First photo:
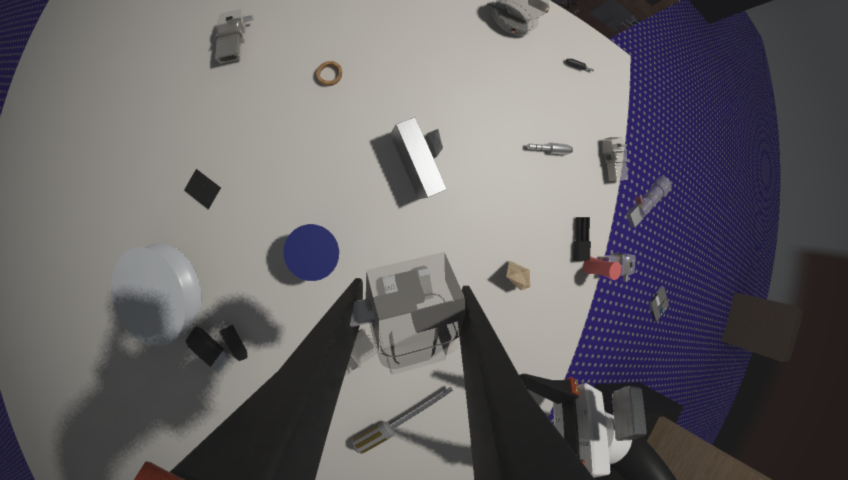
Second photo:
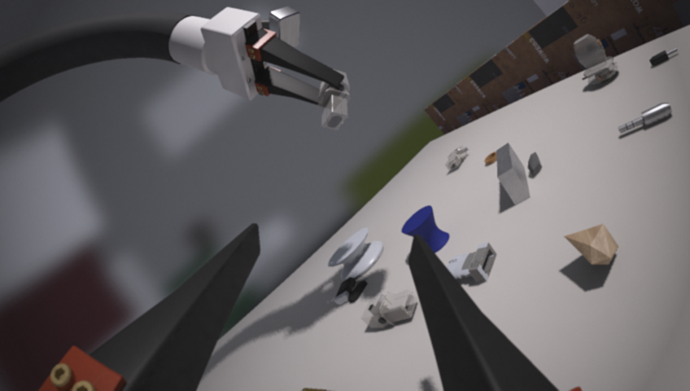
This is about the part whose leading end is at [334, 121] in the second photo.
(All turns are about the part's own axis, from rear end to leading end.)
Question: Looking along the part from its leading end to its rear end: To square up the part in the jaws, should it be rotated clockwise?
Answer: no
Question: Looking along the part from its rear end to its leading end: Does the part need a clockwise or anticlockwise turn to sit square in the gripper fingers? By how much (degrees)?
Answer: clockwise, 20 deg
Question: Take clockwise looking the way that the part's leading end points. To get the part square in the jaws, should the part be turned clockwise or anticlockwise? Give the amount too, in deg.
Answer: clockwise, 20 deg
